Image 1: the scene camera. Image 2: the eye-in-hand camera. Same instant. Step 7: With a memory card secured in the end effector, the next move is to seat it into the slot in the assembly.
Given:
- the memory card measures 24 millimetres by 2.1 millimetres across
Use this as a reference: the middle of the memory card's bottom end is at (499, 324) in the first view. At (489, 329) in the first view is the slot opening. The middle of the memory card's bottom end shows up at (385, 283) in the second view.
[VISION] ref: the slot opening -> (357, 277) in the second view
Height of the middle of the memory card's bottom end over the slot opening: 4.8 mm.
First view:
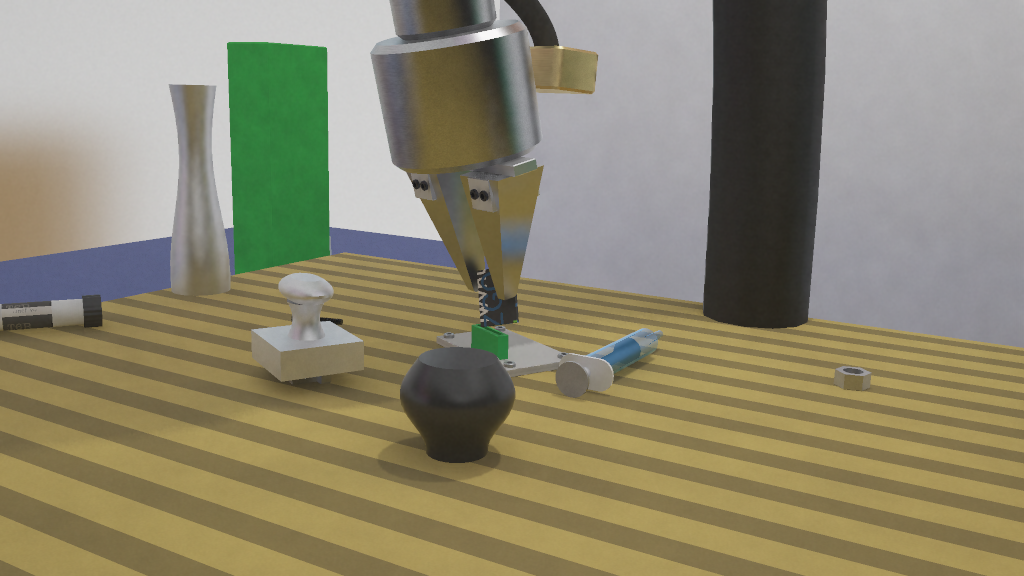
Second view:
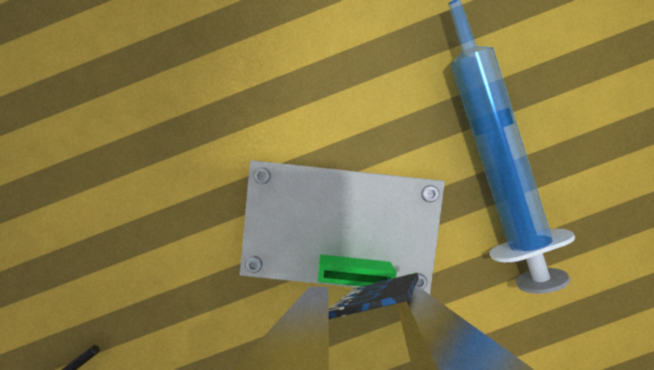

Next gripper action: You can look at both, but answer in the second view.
Tilt the memory card's tail end 15.0 degrees to the right and 13.9 degrees further from the camera, pivoting on its leading end. Turn it 24.9 degrees clockwise, as seen from its tail end. Shift the memory card 8.8 mm to the left and 3.7 mm nearer to the camera. Then guide it straight in.

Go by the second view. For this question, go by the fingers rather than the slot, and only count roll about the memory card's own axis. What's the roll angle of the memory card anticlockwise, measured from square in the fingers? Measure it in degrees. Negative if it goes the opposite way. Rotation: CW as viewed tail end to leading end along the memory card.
17.5

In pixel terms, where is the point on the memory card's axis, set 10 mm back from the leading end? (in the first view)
(498, 307)

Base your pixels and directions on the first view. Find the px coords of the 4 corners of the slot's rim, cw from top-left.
(476, 324), (480, 324), (503, 334), (499, 334)

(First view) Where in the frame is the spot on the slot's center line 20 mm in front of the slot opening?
(490, 294)

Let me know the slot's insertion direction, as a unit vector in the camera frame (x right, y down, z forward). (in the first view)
[-0.03, 0.98, 0.21]

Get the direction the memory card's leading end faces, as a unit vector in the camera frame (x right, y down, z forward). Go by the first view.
[0.07, 0.99, -0.13]

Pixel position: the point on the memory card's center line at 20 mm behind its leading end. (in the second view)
(373, 296)

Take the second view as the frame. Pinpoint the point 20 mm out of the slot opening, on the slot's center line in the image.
(362, 298)

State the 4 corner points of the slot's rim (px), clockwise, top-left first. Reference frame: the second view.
(324, 269), (391, 277), (390, 284), (323, 277)

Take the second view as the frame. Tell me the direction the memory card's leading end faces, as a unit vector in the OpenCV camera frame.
[0.32, 0.06, 0.94]

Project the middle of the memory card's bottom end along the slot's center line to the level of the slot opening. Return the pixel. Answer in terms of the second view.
(383, 278)

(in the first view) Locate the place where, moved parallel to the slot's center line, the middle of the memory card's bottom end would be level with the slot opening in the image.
(499, 333)

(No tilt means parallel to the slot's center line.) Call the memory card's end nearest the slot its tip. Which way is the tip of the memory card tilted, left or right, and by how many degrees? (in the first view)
Right, 5.6 degrees

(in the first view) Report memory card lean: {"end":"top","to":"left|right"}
{"end":"top","to":"left"}

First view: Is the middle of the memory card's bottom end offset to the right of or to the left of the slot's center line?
Right
